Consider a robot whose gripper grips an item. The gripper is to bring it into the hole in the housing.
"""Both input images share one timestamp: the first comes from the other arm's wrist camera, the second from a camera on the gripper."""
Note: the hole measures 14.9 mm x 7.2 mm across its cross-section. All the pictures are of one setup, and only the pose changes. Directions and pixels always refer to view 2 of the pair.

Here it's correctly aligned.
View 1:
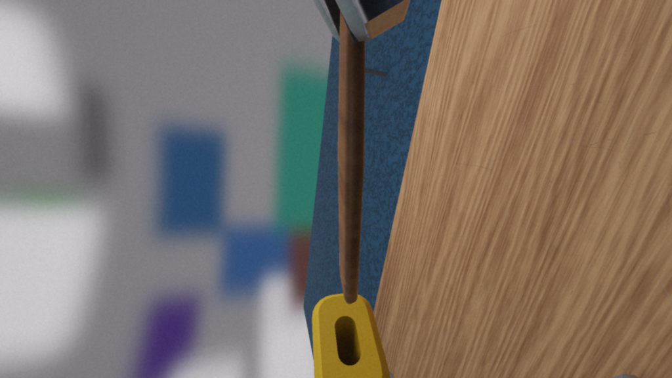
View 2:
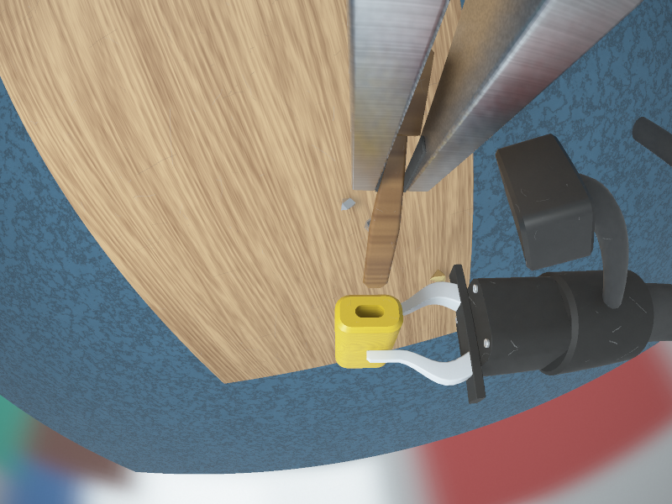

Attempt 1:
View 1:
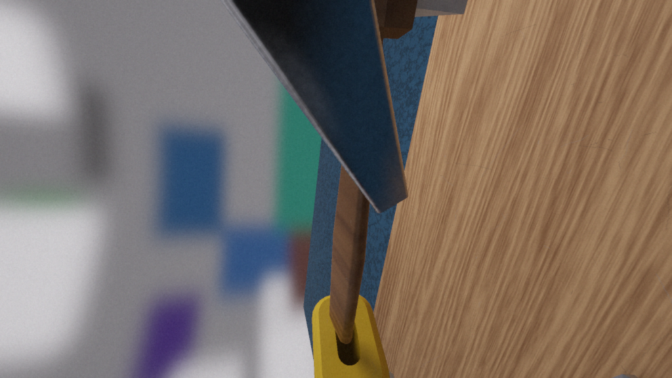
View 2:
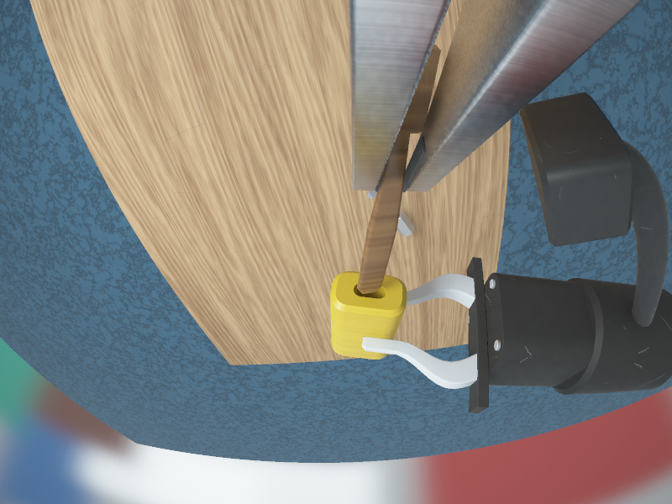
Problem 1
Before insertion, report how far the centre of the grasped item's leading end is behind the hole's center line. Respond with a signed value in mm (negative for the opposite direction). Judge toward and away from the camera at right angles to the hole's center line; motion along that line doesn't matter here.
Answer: -2.5

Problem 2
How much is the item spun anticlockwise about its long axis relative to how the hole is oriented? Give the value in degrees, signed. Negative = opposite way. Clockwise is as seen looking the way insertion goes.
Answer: +20

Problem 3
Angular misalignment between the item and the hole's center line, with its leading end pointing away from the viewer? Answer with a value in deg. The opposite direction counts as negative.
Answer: -3

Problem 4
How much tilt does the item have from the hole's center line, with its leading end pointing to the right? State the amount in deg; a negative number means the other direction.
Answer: -2

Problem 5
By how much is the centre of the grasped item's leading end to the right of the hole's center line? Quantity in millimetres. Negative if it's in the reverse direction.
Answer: -0.7

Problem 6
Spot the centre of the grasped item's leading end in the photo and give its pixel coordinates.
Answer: (368, 291)

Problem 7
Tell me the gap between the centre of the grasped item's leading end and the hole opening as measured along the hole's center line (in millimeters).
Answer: 3.5 mm

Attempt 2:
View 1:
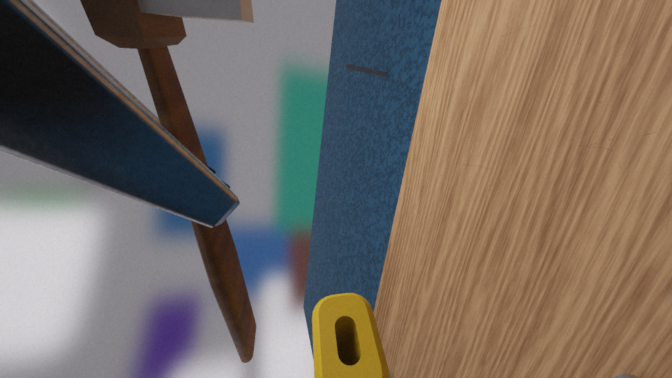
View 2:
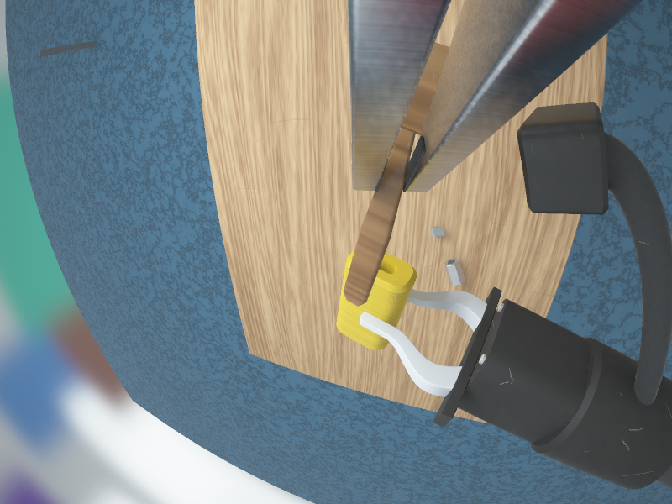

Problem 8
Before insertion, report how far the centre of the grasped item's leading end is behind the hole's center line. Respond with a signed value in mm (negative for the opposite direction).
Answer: -28.3

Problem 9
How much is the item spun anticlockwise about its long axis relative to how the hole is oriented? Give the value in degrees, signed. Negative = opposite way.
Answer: +2

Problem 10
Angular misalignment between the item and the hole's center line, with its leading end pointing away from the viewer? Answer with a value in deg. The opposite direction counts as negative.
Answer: -3

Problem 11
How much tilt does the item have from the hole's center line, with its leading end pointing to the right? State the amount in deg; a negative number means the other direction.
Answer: -4

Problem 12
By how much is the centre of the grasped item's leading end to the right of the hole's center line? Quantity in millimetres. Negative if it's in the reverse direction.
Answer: -9.2

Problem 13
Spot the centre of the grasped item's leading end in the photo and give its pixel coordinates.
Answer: (353, 301)

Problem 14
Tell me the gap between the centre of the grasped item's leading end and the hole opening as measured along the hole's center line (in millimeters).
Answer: 3.1 mm

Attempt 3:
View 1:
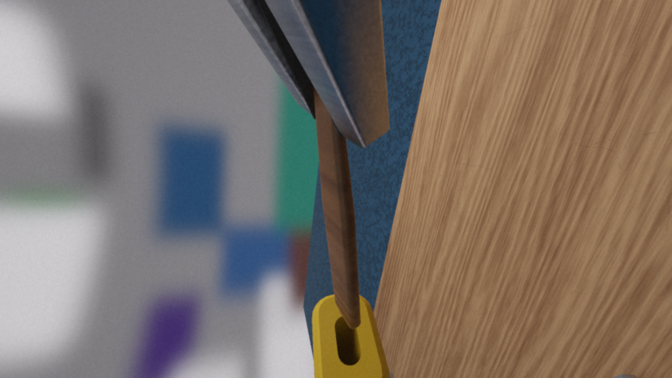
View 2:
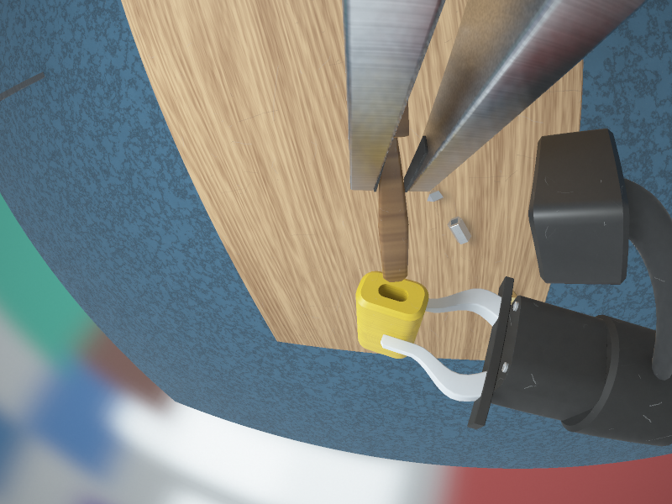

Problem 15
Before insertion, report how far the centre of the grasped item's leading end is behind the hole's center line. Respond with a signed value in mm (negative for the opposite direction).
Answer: +0.1

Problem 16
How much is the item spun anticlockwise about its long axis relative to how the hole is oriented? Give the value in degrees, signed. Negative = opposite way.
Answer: +22

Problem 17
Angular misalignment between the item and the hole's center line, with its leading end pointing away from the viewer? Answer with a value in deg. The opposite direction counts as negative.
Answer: +2

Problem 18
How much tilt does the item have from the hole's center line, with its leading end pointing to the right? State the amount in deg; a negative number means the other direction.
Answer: +5

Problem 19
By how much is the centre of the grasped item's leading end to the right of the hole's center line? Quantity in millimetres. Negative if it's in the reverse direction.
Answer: +0.2

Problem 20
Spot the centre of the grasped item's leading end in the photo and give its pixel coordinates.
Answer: (395, 280)

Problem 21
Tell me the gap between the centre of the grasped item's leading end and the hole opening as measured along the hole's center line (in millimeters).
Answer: 11.6 mm
